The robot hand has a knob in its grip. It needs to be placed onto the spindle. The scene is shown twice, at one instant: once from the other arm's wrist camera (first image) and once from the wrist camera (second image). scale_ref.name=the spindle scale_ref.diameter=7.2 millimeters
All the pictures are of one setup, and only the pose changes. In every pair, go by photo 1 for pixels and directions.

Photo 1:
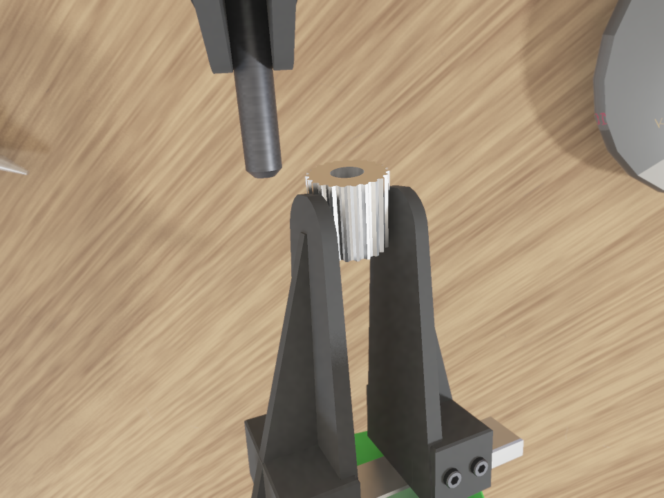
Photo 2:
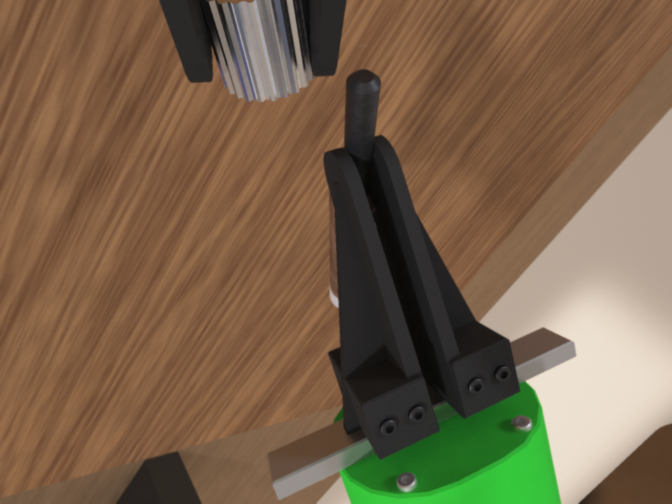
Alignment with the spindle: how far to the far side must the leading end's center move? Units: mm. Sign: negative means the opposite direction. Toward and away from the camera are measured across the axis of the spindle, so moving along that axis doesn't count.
-7.7
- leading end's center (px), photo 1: (347, 172)
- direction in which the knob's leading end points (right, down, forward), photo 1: [-0.07, -0.88, -0.48]
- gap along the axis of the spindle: 1.6 mm

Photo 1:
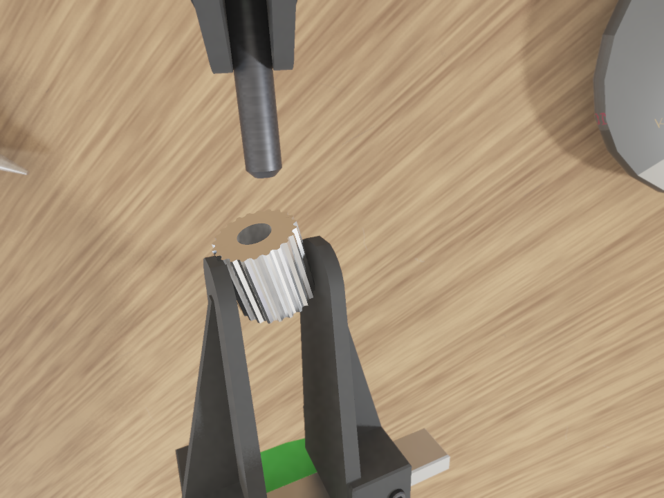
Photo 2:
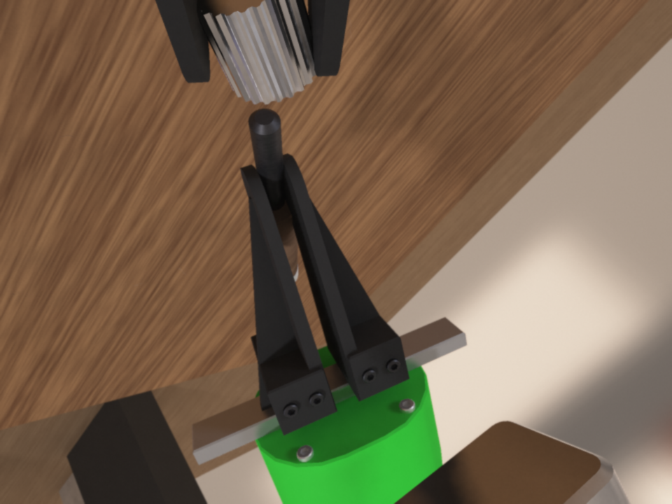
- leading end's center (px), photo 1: (254, 233)
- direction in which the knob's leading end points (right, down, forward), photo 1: [-0.21, -0.78, -0.59]
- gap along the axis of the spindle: 11.7 mm
